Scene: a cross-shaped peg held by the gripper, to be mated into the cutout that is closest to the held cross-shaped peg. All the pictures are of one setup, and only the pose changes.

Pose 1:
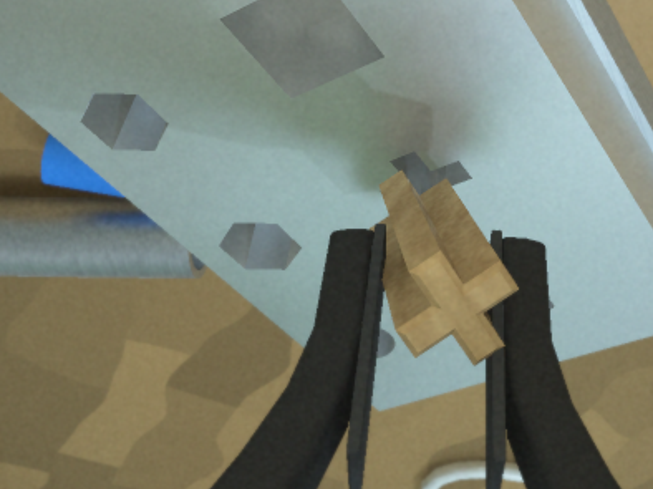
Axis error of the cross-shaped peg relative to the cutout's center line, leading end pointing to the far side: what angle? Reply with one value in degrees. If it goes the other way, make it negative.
31.9
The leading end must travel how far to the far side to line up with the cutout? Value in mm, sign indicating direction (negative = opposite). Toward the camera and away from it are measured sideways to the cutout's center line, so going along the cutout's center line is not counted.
-0.9
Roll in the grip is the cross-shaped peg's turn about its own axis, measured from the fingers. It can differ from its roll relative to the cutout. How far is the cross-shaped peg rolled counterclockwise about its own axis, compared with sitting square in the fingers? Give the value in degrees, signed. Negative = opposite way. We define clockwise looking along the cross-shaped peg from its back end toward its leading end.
35.2
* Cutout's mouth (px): (425, 184)
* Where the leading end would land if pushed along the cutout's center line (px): (415, 187)
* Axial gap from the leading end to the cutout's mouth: 5.9 mm

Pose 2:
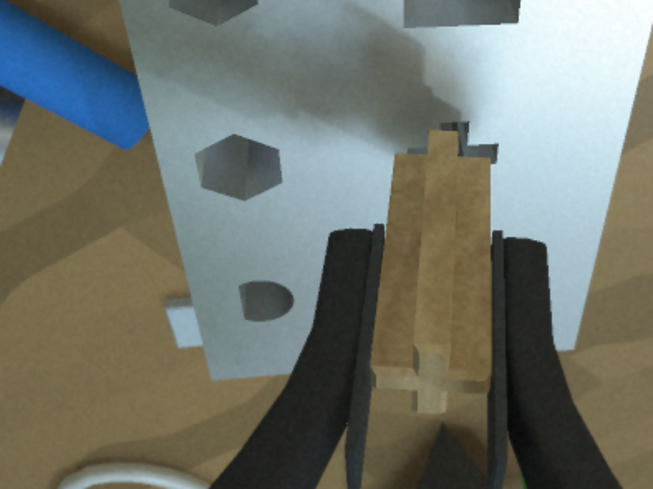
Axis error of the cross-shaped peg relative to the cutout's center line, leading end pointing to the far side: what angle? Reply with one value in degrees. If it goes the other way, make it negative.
1.5
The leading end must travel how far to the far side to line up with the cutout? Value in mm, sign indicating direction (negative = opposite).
4.5
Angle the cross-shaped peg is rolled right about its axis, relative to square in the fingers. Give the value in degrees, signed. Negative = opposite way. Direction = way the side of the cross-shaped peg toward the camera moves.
0.0
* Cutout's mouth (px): (452, 156)
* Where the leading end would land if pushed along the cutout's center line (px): (438, 140)
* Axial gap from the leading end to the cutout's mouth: 5.5 mm

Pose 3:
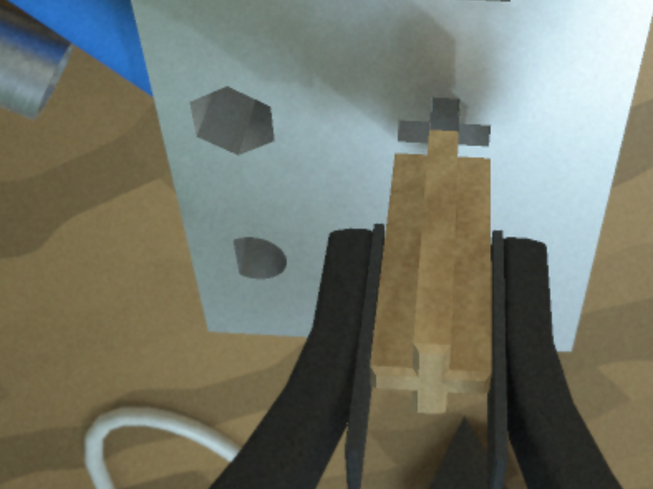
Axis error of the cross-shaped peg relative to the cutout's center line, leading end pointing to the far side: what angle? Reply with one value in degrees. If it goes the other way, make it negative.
0.0
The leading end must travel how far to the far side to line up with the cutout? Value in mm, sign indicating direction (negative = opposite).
0.0
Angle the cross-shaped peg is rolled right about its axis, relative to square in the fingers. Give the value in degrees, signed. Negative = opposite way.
0.0
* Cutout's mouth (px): (443, 133)
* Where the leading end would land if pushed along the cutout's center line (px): (443, 133)
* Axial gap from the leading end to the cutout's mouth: 7.2 mm

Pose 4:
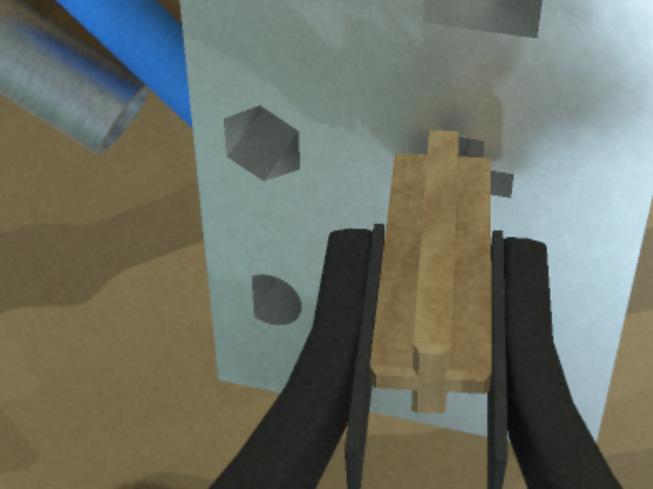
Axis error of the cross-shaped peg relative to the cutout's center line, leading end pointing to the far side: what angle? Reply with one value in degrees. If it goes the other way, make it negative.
-8.2
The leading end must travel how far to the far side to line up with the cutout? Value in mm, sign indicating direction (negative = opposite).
2.7
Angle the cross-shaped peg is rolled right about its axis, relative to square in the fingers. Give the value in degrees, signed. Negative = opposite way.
0.0
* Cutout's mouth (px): (466, 178)
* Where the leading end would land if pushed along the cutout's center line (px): (444, 157)
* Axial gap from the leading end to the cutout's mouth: 1.7 mm

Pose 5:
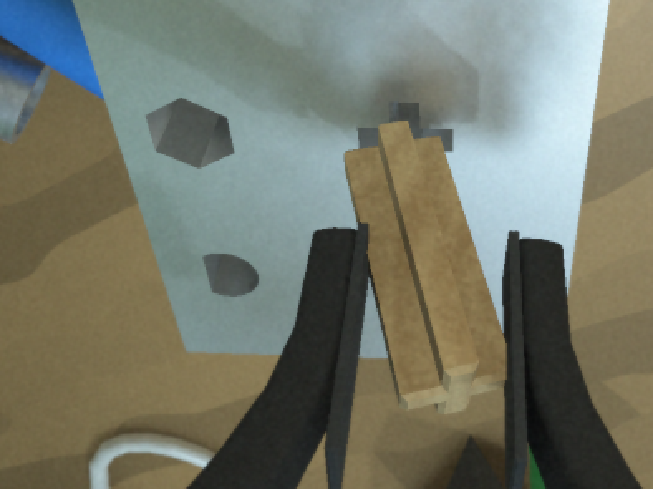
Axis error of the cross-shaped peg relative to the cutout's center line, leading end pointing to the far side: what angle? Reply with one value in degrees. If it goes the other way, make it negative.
-11.3
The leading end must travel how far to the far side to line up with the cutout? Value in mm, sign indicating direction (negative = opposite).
1.7
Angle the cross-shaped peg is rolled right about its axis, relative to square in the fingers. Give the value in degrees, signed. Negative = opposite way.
2.0
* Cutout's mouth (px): (405, 139)
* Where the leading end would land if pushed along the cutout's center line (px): (393, 130)
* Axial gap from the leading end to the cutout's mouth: 4.6 mm

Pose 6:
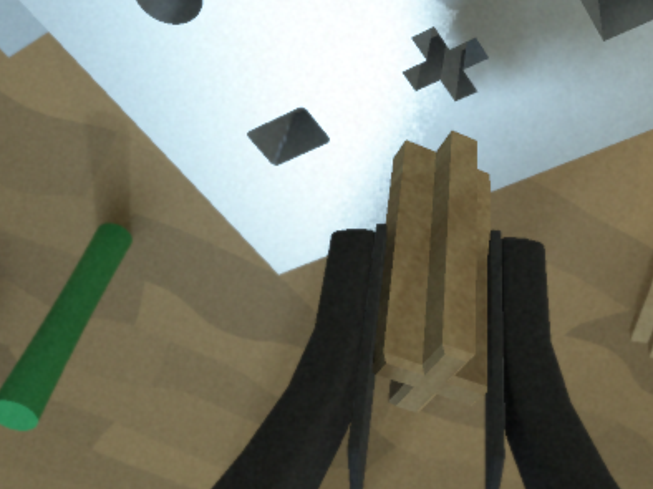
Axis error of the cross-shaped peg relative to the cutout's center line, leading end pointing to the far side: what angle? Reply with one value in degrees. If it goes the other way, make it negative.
-4.4
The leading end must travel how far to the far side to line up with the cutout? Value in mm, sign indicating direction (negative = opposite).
-4.6
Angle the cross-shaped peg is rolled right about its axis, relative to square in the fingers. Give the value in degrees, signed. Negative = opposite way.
25.5
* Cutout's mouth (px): (444, 65)
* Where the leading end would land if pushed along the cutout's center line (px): (452, 87)
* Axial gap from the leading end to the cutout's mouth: 22.5 mm
